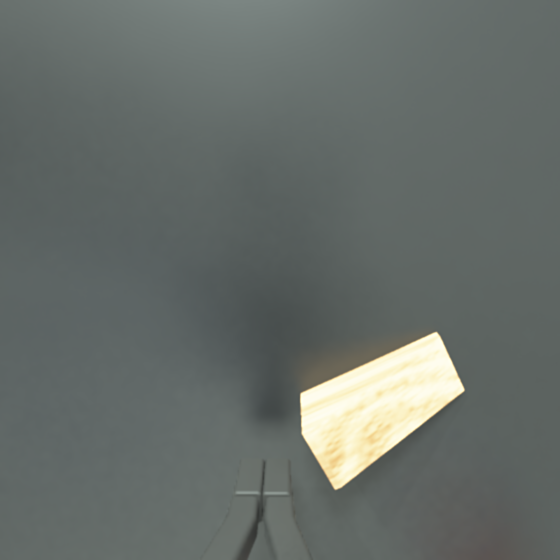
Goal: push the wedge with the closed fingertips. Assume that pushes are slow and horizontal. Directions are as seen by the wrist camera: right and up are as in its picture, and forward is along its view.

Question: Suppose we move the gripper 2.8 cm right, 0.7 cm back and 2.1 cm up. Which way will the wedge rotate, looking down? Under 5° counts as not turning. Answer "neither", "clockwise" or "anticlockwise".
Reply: clockwise

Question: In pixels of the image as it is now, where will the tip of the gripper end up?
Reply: [347, 419]

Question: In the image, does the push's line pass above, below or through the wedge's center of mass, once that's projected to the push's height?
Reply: Above it

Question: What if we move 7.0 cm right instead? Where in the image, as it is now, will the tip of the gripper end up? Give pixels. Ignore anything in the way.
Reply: [460, 472]

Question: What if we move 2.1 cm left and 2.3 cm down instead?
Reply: [207, 535]

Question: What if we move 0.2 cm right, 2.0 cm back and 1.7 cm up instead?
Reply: [269, 448]

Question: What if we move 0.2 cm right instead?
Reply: [272, 472]
